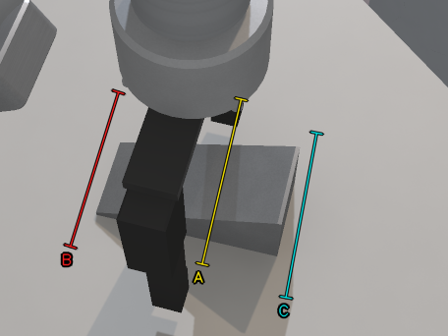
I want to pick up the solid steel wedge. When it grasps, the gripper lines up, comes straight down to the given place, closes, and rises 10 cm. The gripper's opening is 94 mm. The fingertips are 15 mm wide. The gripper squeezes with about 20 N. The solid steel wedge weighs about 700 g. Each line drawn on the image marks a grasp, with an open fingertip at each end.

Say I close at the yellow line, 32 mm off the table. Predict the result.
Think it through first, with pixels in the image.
Open fingertips: (202, 264) and (241, 99)
Way in: clear.
Between the pads: nothing. They close 2 mm short of it.
Answer: The fingers miss it, and close on air.
